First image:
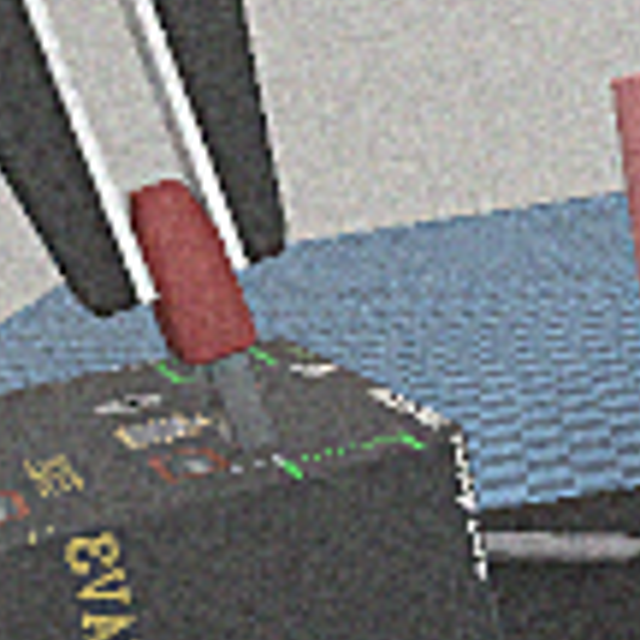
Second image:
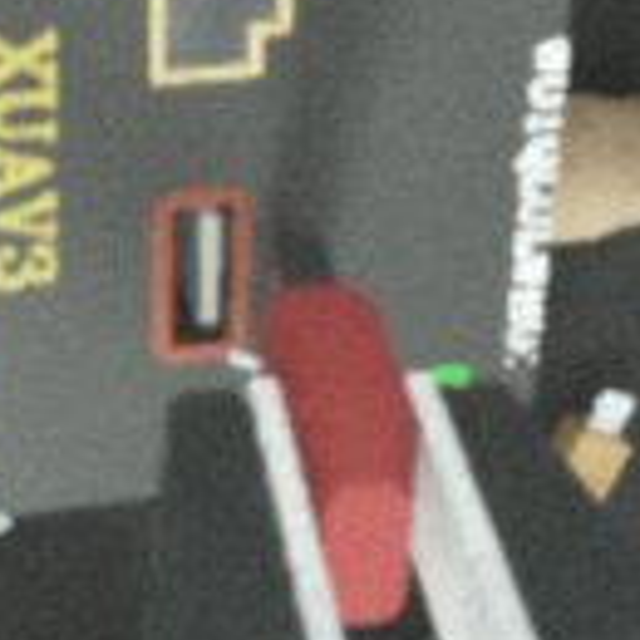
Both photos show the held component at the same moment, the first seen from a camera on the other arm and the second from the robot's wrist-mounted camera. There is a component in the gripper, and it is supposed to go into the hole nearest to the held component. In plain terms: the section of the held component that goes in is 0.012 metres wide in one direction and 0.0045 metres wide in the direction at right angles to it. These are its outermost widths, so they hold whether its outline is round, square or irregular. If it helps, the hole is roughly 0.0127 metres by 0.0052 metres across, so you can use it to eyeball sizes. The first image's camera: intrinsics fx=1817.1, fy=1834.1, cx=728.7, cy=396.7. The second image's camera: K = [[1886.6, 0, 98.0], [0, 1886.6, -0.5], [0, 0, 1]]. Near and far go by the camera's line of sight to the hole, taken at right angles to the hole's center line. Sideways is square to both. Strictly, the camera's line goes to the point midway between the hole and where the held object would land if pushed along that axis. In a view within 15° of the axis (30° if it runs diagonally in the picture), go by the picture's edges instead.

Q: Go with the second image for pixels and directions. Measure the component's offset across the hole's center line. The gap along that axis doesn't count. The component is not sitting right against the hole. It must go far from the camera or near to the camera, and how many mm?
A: Near to the camera, by 5.4 mm.
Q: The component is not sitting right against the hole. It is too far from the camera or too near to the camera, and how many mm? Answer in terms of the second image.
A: Too far from the camera, by 5.4 mm.
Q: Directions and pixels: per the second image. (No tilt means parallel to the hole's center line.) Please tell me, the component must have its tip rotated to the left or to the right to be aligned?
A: To the left.
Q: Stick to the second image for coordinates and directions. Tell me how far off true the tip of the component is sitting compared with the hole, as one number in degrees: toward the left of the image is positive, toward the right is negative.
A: -8°
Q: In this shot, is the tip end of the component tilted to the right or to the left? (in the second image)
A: It's tilted to the right.
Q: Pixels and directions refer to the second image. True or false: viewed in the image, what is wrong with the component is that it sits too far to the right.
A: True
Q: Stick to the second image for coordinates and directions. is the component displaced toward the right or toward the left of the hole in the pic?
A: toward the right
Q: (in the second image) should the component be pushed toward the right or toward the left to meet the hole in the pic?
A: toward the left
